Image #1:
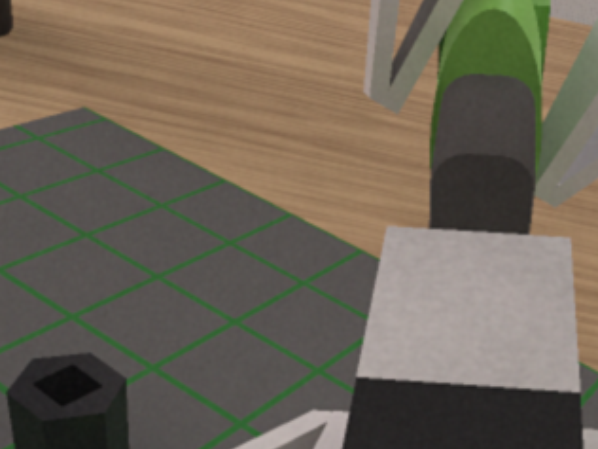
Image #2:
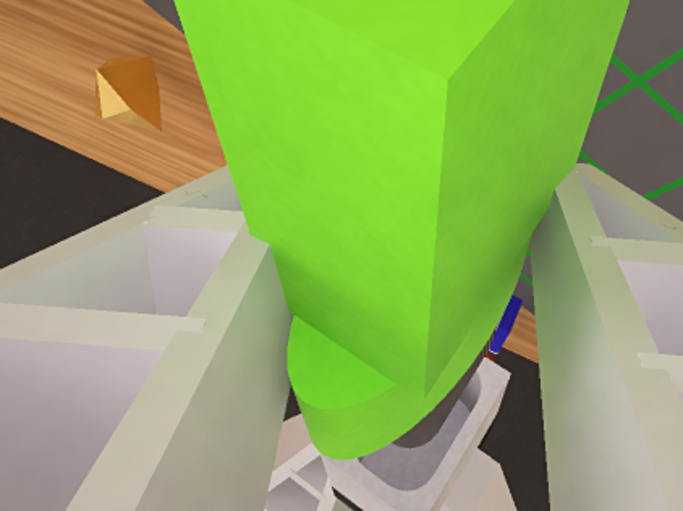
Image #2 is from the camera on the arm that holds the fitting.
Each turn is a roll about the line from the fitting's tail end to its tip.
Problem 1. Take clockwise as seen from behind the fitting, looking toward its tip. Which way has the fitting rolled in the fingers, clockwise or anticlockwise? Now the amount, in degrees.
Clockwise, 30°
